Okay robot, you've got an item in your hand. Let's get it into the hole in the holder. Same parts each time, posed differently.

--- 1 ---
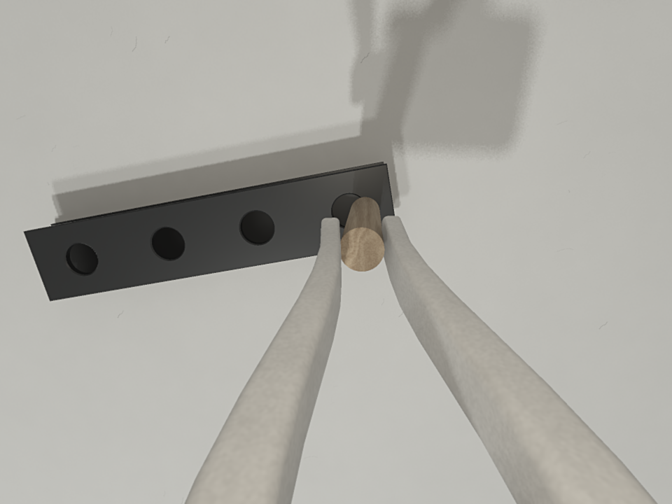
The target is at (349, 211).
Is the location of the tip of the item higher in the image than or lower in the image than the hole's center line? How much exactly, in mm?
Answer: 0 mm

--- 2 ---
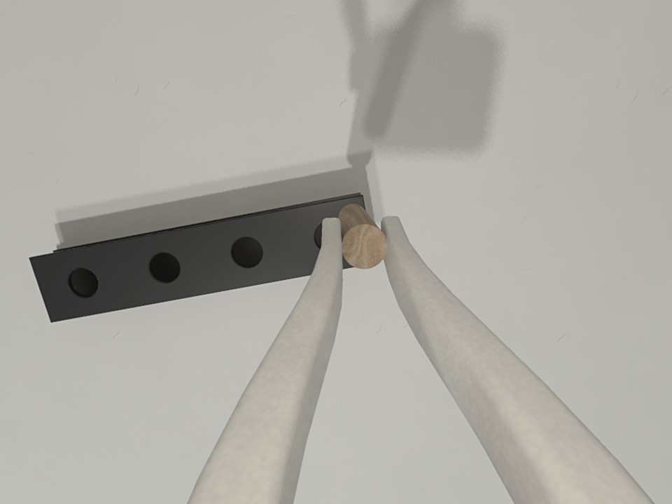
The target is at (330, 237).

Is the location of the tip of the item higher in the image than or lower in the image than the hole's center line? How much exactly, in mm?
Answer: Higher, 10 mm

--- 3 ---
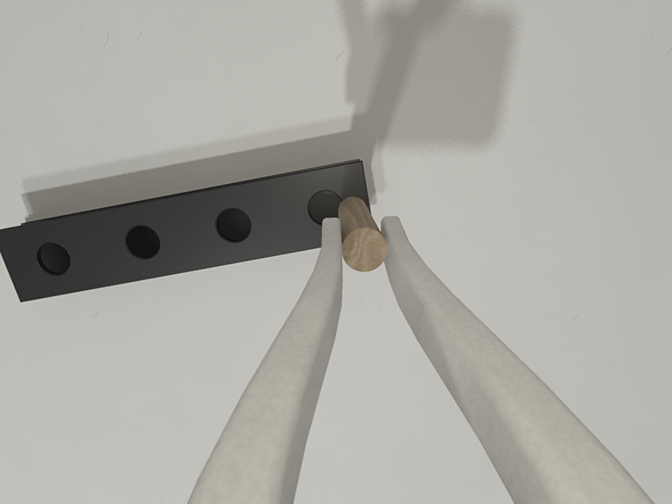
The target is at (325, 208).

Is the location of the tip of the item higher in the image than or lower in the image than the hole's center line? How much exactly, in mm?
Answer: Lower, 1 mm

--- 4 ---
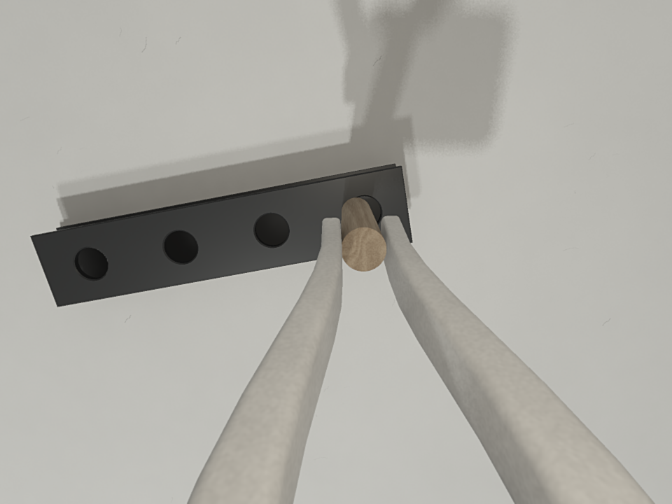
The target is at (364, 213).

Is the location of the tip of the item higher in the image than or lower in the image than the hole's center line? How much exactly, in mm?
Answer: Higher, 1 mm

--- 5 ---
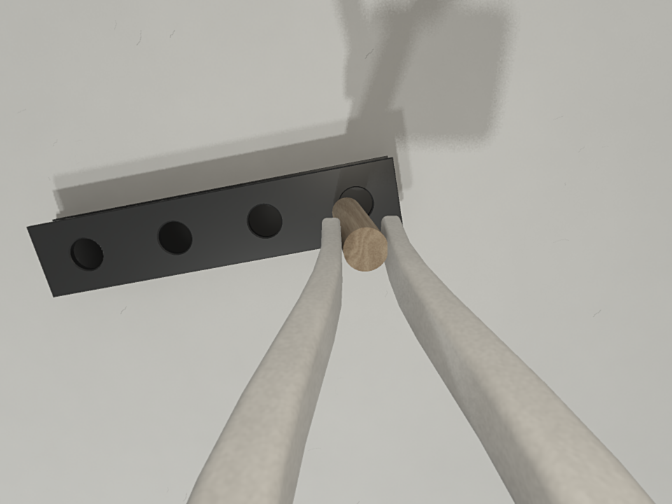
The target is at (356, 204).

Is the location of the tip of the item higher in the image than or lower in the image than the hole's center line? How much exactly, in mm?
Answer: Lower, 2 mm

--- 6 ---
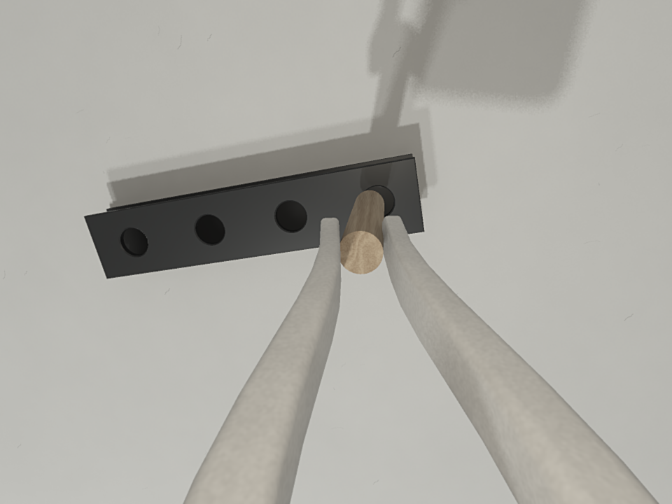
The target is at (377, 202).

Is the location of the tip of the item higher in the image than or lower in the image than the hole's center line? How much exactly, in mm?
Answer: Higher, 1 mm

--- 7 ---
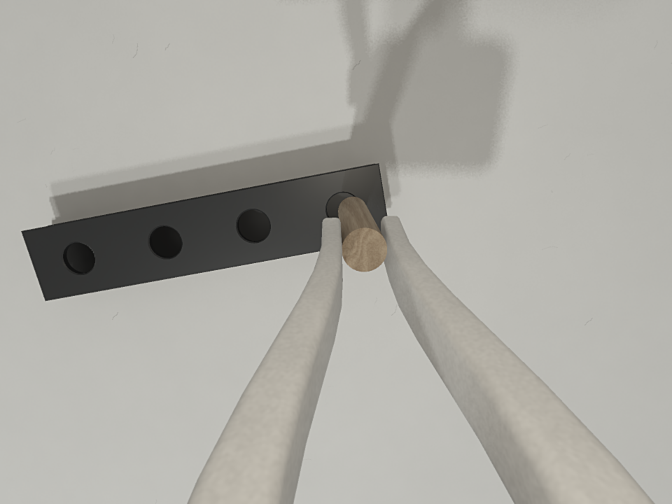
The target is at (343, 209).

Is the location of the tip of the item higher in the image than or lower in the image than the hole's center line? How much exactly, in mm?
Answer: 0 mm

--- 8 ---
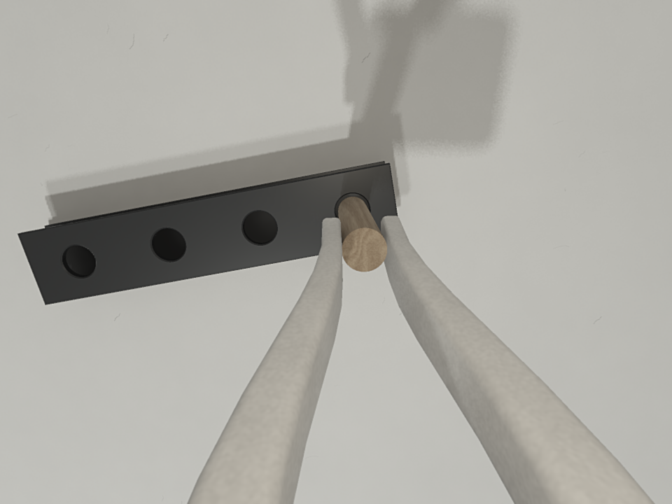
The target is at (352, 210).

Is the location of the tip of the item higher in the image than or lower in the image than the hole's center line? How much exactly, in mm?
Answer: 0 mm
